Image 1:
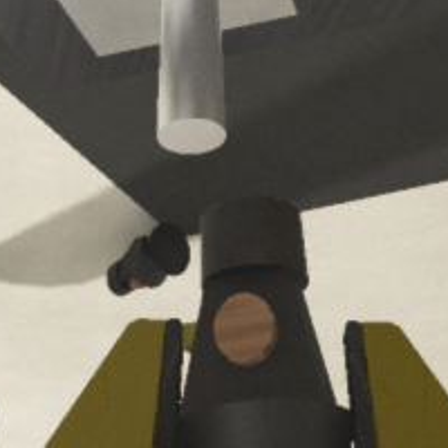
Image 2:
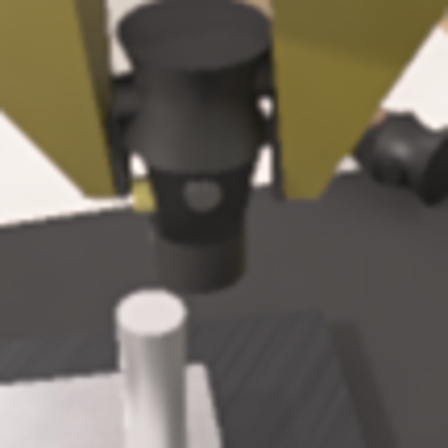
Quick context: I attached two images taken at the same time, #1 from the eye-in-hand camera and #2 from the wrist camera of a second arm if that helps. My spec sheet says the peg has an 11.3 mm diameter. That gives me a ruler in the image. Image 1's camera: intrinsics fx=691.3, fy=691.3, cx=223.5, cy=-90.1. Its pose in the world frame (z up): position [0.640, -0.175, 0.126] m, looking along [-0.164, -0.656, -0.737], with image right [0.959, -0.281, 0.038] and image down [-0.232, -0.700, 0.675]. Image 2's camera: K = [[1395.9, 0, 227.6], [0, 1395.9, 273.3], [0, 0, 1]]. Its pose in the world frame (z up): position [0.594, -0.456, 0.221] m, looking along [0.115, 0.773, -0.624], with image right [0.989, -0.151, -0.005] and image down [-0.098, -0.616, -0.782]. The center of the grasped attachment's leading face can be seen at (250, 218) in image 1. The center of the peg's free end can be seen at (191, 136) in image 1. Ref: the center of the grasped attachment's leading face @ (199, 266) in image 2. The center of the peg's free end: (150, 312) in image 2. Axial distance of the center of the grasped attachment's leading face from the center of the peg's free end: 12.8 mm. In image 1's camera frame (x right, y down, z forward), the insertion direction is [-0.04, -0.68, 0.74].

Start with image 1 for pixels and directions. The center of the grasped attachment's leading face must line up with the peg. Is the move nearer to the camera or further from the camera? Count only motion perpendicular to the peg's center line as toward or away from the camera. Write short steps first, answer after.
Image 1: leading end at (250, 218), peg at (191, 136)
Image 2: leading end at (199, 266), peg at (150, 312)
Let g be the gap along the axis, d the offset away from image 1's camera, and s the offset to the right in image 1
s ≈ 8.9 mm
In image 1 it looks 12.1 mm out along the axis: 0.87 g + 0.49 d - 0.02 s = 12.1
In image 2 it looks 7.1 mm out along the axis: 0.77 g - 0.63 d - 0.13 s = 7.1
Solving: g = 12.7 mm, d = 2.5 mm
Answer: nearer
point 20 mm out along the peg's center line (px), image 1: (192, 264)
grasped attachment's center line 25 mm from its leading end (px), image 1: (263, 415)
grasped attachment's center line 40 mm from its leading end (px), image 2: (194, 48)
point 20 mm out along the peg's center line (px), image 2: (145, 218)
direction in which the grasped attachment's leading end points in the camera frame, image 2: [0.00, 0.79, 0.61]
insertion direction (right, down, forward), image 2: [0.00, 0.78, 0.62]
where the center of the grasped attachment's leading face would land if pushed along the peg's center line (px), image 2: (200, 325)
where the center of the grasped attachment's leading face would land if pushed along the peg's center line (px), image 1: (245, 141)
